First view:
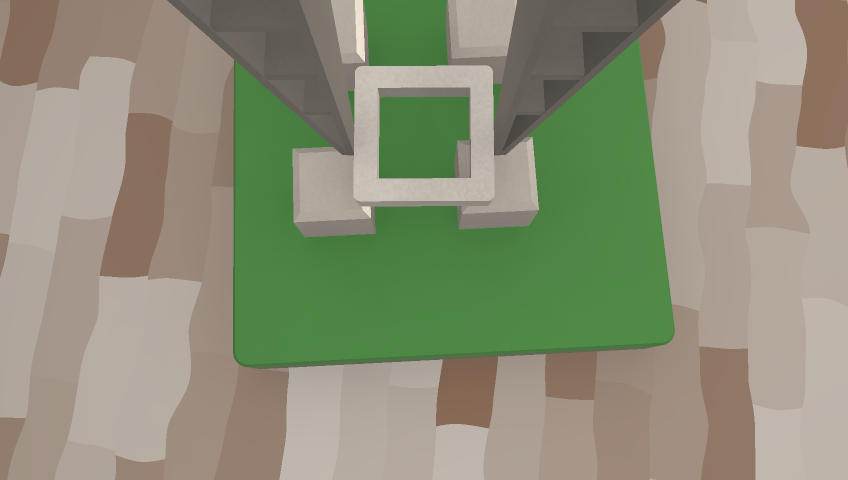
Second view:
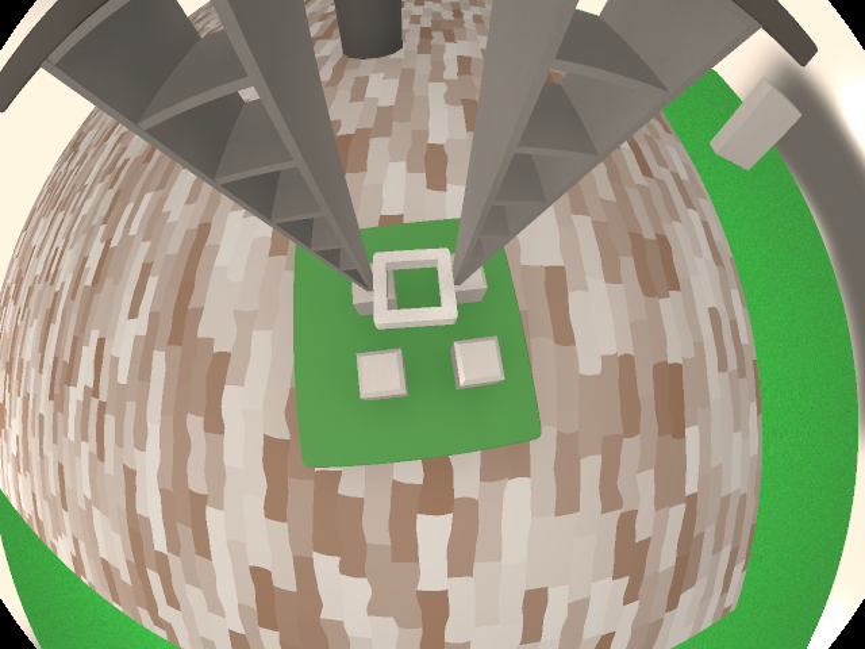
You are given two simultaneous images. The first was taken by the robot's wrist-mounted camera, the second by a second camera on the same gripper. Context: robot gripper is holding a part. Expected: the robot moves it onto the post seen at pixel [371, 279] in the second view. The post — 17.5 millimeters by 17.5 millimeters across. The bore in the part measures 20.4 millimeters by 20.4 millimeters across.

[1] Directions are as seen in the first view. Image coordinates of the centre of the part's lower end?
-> (424, 140)
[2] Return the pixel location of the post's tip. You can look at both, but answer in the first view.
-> (498, 172)
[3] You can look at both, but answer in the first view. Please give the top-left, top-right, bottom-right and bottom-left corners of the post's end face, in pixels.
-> (465, 144), (526, 142), (531, 200), (469, 203)
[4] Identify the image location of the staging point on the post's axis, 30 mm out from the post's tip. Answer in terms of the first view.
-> (515, 124)
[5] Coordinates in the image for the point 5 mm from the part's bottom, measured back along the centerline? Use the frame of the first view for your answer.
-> (423, 134)
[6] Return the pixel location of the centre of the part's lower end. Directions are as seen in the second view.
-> (413, 290)
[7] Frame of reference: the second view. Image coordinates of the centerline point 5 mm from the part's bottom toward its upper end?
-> (413, 284)
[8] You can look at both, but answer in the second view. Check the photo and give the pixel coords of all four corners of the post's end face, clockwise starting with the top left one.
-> (354, 267), (387, 262), (390, 293), (356, 297)
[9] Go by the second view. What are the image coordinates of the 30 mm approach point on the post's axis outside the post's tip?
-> (358, 242)
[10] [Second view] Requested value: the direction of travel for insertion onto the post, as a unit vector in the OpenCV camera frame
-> [-0.03, 0.28, 0.96]
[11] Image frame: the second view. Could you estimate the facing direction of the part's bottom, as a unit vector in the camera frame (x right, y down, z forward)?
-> [-0.03, 0.35, 0.94]
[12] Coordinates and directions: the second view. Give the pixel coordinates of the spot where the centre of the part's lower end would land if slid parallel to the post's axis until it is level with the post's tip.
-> (413, 292)
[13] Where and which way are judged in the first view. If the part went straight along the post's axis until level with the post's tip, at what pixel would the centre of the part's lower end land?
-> (424, 143)
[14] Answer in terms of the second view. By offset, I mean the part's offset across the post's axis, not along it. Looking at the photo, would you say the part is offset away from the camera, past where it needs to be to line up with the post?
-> No
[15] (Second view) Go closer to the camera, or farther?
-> Farther.
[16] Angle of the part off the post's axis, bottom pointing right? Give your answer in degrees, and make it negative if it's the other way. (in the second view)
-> -1
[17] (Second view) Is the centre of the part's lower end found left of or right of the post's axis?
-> Right
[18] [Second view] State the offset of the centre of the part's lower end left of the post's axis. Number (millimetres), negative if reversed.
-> -15.5
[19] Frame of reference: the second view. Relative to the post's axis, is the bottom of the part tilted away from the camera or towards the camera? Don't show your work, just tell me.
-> Towards
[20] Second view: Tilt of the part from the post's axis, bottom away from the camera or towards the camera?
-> Towards
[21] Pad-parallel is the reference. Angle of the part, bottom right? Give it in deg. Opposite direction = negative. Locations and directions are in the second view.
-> -1
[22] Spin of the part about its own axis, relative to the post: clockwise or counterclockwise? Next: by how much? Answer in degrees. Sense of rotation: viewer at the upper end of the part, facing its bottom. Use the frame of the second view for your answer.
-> Clockwise, 3°
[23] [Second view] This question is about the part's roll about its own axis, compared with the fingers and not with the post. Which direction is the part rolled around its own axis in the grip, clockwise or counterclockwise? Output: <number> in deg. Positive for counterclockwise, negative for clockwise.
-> 0
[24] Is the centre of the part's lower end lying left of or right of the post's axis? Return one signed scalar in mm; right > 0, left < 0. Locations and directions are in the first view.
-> -17.8
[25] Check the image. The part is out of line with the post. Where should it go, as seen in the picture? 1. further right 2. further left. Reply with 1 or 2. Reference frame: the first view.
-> 1
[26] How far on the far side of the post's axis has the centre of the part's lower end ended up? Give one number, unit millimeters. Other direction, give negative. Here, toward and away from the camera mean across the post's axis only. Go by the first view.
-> 4.2
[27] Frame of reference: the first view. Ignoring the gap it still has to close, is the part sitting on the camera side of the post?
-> No
